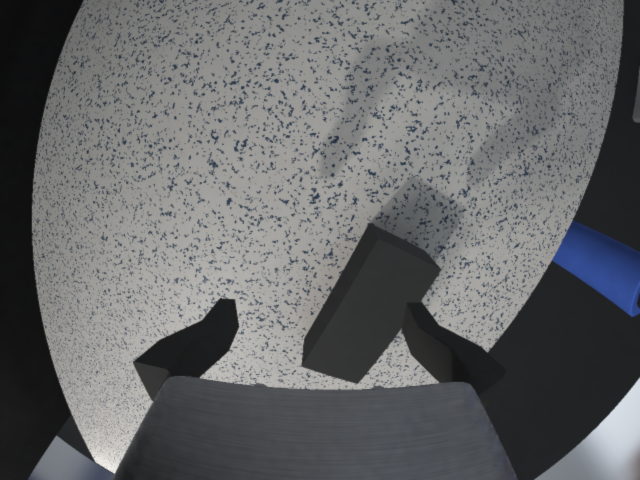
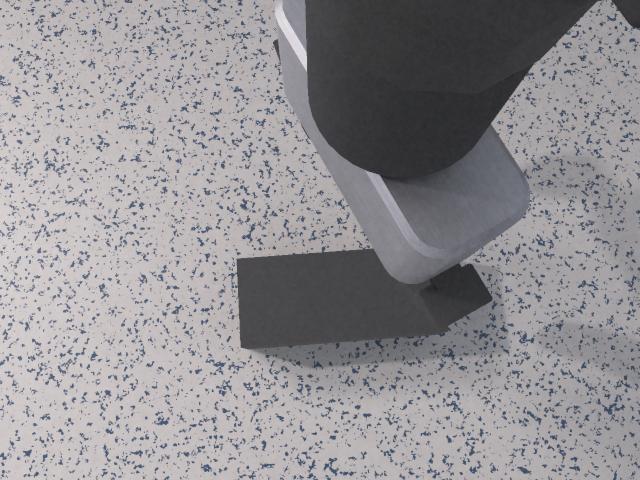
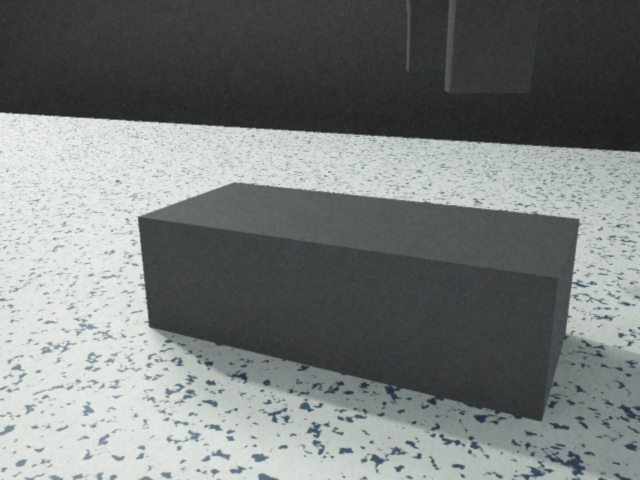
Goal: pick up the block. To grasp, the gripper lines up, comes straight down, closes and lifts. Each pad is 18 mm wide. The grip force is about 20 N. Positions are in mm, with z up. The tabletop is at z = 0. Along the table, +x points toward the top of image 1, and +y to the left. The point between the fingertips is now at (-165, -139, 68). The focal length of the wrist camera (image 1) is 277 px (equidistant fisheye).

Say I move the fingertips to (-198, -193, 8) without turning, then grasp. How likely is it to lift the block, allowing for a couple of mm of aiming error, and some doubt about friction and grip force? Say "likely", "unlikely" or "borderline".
unlikely

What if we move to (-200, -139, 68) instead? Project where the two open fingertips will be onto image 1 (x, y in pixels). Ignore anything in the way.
(247, 363) and (394, 366)

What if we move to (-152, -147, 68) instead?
(248, 293) and (422, 295)
